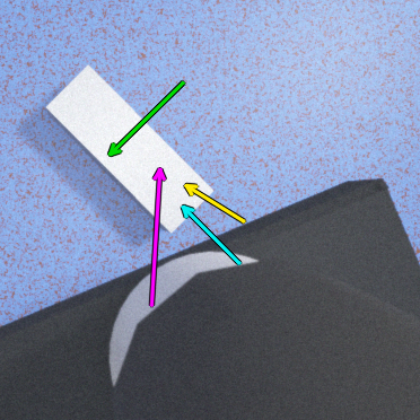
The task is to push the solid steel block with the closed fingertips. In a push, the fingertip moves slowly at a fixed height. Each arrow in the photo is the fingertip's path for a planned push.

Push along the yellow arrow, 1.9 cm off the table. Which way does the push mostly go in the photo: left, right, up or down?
left

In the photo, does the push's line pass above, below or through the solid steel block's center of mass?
Through it

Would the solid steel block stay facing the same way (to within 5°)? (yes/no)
yes
